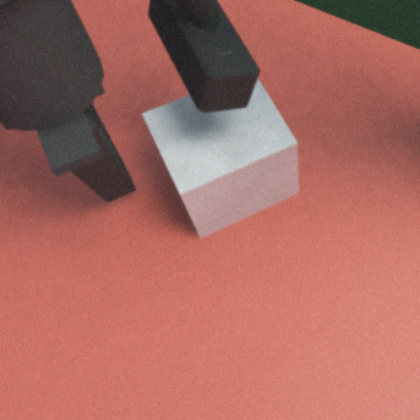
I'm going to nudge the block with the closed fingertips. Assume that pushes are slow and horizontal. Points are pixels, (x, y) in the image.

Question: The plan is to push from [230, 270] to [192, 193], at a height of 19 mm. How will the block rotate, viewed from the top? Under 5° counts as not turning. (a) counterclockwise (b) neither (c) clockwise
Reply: c
